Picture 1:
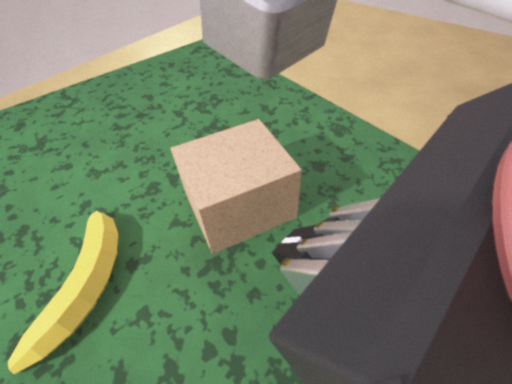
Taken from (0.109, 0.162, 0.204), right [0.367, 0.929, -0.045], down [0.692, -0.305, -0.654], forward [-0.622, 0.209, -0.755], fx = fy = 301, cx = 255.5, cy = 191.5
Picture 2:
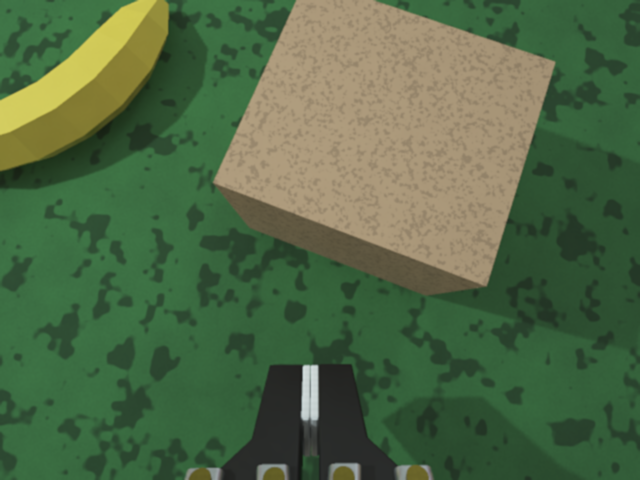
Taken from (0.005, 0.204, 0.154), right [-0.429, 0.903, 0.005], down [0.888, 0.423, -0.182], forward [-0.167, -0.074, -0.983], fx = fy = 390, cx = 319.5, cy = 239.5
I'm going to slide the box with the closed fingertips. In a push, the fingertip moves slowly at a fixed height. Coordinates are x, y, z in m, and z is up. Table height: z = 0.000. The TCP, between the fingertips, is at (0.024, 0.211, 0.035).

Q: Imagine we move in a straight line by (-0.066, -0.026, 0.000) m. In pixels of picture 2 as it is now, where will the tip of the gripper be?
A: (327, 152)

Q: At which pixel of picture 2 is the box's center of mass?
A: (375, 159)

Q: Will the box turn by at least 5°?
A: Yes

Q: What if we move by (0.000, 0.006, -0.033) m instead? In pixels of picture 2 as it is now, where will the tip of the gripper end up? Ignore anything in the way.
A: (328, 375)

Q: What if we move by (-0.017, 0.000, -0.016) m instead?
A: (333, 328)

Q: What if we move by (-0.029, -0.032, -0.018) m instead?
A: (267, 255)
